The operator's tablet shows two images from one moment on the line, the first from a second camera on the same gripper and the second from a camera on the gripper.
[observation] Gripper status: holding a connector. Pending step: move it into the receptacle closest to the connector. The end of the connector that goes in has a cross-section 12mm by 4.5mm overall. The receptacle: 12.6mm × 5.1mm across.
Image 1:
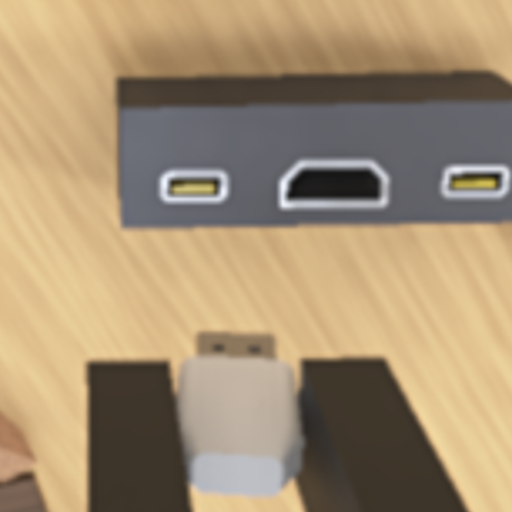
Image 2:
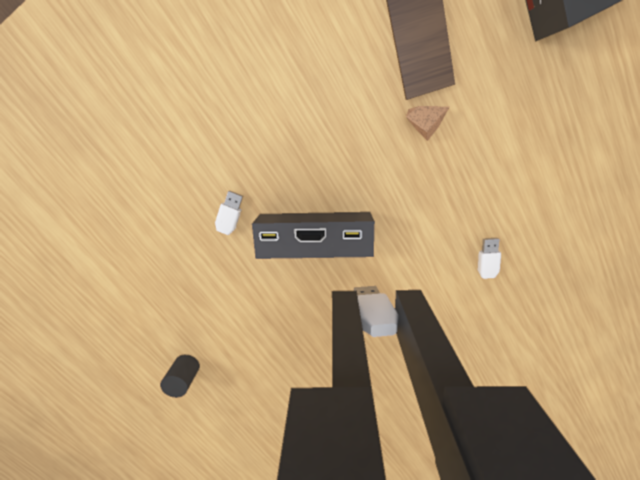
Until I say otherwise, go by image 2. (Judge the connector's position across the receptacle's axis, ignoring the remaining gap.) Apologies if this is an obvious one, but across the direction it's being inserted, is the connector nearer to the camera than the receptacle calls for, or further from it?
further

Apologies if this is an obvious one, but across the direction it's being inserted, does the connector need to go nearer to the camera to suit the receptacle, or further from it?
nearer

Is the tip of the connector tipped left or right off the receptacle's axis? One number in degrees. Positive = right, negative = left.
-7

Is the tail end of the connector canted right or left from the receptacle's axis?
right

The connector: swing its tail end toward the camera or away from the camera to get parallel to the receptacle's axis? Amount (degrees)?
2° toward

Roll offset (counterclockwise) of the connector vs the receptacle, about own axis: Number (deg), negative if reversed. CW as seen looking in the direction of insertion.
0
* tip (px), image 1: [235, 344]
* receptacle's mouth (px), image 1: [194, 186]
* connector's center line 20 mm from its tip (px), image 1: [236, 411]
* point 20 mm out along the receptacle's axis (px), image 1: [203, 217]
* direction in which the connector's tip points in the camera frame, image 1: [0.14, -0.33, 0.93]
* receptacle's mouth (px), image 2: [352, 234]
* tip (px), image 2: [364, 290]
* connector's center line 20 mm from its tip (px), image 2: [374, 310]
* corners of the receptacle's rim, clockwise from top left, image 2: [343, 231], [360, 231], [360, 237], [344, 238]
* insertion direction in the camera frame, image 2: [0.02, -0.34, 0.94]
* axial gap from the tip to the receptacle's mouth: 82.7 mm
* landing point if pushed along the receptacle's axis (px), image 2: [354, 238]
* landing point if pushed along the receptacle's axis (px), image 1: [187, 174]
